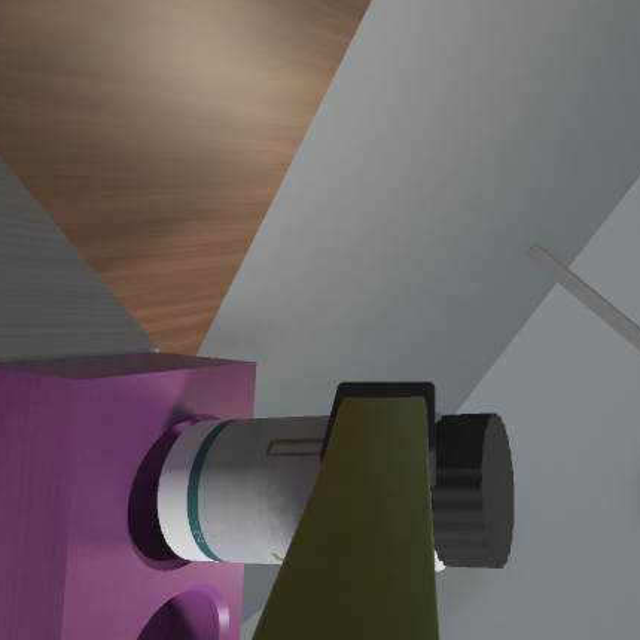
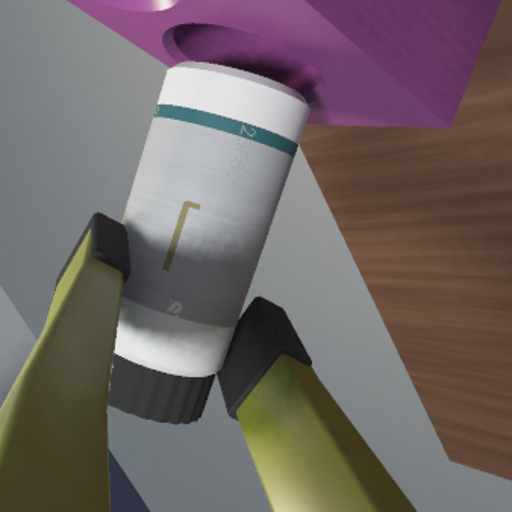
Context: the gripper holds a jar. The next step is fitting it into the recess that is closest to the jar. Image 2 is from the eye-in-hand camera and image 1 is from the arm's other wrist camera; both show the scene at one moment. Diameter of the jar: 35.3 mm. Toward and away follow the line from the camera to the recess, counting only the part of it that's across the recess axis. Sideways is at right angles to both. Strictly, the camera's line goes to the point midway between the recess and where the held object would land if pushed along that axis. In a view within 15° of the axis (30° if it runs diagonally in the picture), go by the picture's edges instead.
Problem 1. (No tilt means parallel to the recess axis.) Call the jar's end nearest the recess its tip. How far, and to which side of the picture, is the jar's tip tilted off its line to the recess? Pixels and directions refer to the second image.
3.5° to the left
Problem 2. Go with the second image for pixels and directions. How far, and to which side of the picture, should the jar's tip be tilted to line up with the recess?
3.5° to the right
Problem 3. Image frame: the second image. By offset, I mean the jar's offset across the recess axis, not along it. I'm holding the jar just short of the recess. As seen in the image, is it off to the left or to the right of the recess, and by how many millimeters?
To the right, 1.1 mm
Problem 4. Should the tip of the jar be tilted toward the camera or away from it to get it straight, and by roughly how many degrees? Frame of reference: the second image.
Away from the camera, 8.4°
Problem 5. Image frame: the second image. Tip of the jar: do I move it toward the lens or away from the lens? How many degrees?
Away from the lens, 8.4°
